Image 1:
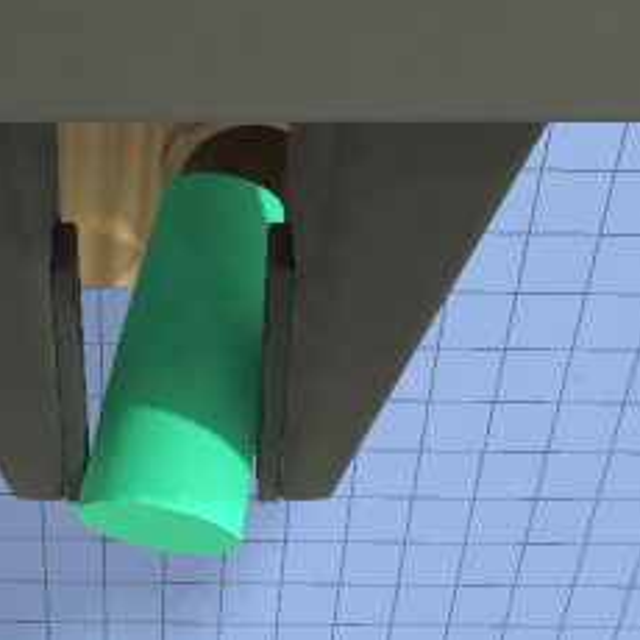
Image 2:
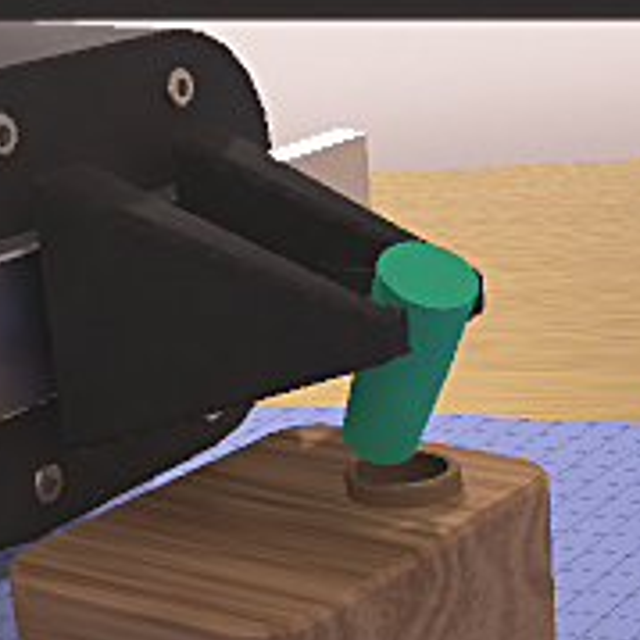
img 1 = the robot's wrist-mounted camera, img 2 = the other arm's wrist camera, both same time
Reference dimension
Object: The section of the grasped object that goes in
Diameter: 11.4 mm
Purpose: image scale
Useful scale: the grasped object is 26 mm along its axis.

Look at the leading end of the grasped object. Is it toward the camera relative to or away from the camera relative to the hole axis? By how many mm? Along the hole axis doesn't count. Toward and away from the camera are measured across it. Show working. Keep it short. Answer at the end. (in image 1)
Image 1: leading end at [222, 205], hole at [250, 187]
Image 2: leading end at [379, 437], hole at [403, 467]
Let g be the gap along the axis, d the offset away from image 1's camera, and s the offset to the right in image 1
s ≈ -2.3 mm
In image 1 it looks 1.2 mm out along the axis: 0.57 g + 0.82 d + 0.01 s = 1.2
In image 2 it looks 4.0 mm out along the axis: 0.94 g - 0.16 d + 0.3 s = 4.0
Solving: g = 4.7 mm, d = -1.8 mm
Final answer: 1.8 mm toward
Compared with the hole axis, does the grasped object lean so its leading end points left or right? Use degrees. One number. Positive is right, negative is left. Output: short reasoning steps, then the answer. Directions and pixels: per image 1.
Leading end at [222, 205]
20 mm back along its center line: [174, 445]
If it were straight, that would be at [229, 378]
The difference has a component of 62.0 px left
At about 14.14 px/mm, that's 62.0 / 14.14 = 4.4 mm
Its rear end leans asin(4.4 / 20) = 13° that way, so its leading end points right
Final answer: 13
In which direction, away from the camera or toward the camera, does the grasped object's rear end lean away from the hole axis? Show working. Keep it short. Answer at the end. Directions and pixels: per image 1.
If it were straight, the grasped object would be seen about 36° from end-on
It's seen about 62° from end-on
Its rear end leans 62 - 36 = 26° away from the camera, so its leading end points toward the camera
Final answer: away
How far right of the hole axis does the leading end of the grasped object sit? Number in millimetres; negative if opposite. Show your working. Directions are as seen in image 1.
Leading end at [222, 205], hole at [250, 187]
Gap along the axis ≈ 4.7 mm
Pushed straight in, it lands at [221, 170]
Its miss has a component of 28.5 px left
Scale that way ≈ 12.49 px/mm
Offset = 28.5 / 12.49 = 2.3 mm
Final answer: -2.3
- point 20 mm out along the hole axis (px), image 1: [261, 350]
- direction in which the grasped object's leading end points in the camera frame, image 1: [0.19, -0.93, 0.30]
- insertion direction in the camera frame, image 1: [0.00, -0.71, 0.70]
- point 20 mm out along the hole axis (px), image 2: [392, 315]
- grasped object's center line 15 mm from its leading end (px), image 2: [406, 348]
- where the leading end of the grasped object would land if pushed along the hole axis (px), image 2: [382, 472]
